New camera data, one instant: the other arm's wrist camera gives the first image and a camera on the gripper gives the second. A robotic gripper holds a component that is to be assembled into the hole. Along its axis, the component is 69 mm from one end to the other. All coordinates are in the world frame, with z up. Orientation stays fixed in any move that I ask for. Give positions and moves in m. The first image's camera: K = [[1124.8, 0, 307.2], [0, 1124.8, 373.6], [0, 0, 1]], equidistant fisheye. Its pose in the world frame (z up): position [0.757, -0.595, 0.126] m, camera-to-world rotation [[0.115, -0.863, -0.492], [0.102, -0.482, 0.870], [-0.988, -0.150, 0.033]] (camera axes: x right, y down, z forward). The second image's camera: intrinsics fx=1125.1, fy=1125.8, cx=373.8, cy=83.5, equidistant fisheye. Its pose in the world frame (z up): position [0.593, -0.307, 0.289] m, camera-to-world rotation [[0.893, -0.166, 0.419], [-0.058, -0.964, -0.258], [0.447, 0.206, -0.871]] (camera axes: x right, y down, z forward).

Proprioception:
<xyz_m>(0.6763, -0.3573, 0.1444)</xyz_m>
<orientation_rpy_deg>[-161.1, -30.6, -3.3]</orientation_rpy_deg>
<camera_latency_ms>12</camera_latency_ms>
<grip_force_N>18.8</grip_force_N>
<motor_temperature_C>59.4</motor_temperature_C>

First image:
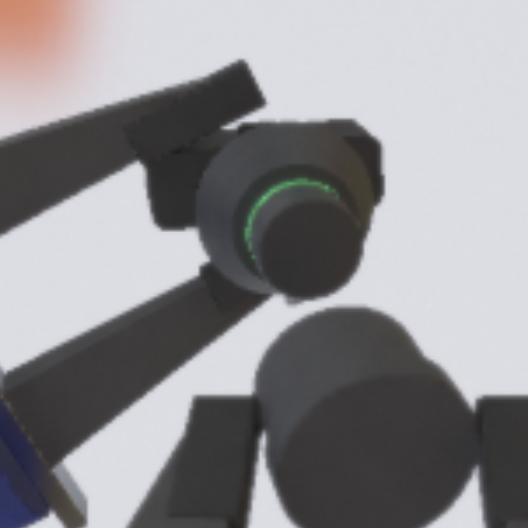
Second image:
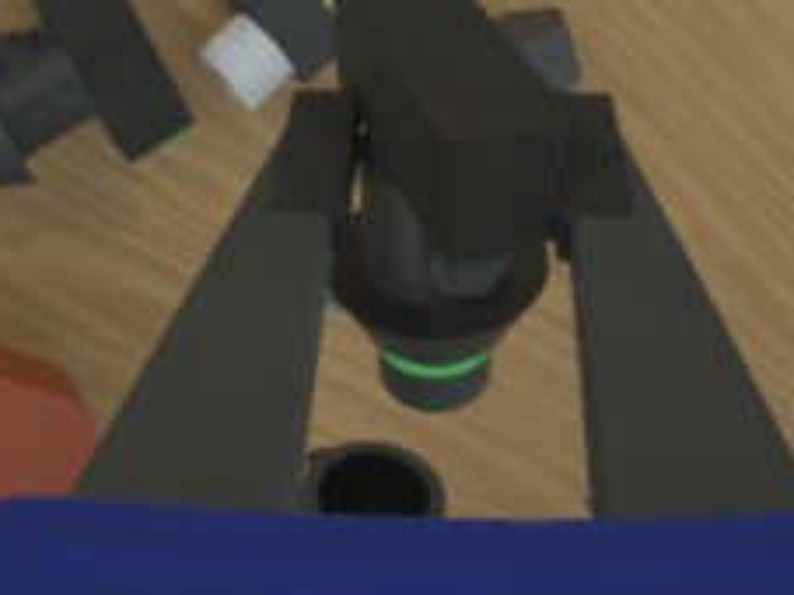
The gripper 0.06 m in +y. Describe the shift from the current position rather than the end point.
(0.0000, 0.0600, 0.0000)
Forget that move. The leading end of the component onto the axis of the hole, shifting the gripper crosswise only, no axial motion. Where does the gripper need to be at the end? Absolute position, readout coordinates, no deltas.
(0.6664, -0.3580, 0.1463)
